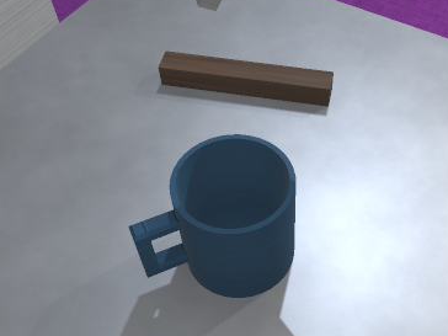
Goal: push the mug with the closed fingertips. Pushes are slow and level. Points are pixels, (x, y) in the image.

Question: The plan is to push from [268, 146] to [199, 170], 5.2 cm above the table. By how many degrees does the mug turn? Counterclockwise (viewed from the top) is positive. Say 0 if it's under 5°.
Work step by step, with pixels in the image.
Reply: In the image, it goes mostly left.
The center of mass is at [228, 226]. Projected to the push's height, it's at [226, 208].
The push's line passes above the center of mass.
Pushing left, above the center of mass, turns it counterclockwise.
Answer: 33
